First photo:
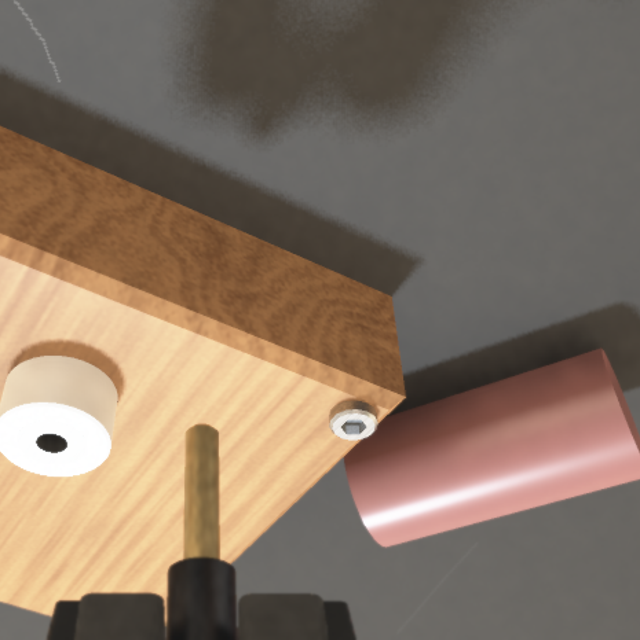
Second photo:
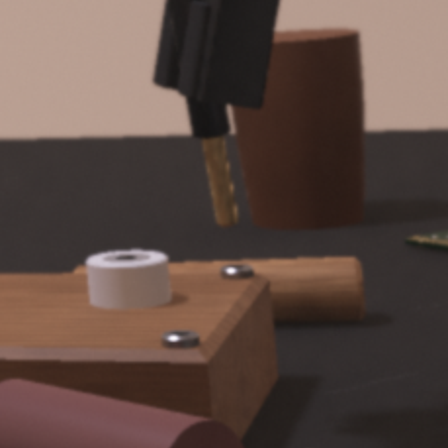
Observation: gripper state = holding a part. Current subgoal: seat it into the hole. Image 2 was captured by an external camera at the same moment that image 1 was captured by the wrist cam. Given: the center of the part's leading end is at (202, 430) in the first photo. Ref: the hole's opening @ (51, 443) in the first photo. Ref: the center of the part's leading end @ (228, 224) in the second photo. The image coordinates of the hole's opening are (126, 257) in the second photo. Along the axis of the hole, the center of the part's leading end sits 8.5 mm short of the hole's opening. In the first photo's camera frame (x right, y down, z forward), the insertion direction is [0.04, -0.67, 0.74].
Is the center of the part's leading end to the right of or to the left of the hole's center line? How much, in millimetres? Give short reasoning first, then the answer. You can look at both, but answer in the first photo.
Tip at (202, 430), hole at (51, 443)
Gap along the axis ≈ 8.5 mm
Pushed straight in, it lands at (205, 376)
Its miss has a component of 143.1 px right
Scale that way ≈ 7.66 px/mm
Offset = 143.1 / 7.66 = 18.7 mm
Answer: 18.7 mm right
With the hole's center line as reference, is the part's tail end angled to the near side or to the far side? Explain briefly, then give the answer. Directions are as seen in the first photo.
If it were straight, the part would be seen about 51° from end-on
It's seen about 57° from end-on
Its tail end leans 57 - 51 = 6° to the far side, so its tip points to the near side
Answer: Far side
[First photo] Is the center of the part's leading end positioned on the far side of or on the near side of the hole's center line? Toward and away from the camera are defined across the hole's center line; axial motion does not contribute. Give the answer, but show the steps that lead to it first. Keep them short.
The first photo: tip at (202, 430), hole at (51, 443)
The second photo: tip at (228, 224), hole at (126, 257)
Let g be the gap along the axis, d the offset away from the first photo's camera, and s the offset to the right in the first photo
s ≈ 18.7 mm
In the first photo it looks -4.4 mm out along the axis: 0.8 g + 0.6 d - 0.05 s = -4.4
In the second photo it looks 19.4 mm across the axis (right is positive): -0.99 d + 0.12 s = 19.4
Solving: g = 8.7 mm, d = -17.3 mm
Answer: Near side
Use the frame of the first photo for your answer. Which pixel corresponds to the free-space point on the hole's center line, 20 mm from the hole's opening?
(26, 574)
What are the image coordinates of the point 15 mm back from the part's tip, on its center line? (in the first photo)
(201, 546)
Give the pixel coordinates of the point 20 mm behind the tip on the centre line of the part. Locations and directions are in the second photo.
(209, 123)
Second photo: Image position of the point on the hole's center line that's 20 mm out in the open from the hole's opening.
(117, 160)
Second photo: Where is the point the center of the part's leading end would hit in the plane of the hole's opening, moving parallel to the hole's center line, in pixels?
(232, 268)
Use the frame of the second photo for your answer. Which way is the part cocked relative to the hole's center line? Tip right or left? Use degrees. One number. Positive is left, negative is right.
-5
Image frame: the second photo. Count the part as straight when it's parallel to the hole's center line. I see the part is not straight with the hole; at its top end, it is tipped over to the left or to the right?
It is tipped to the left.
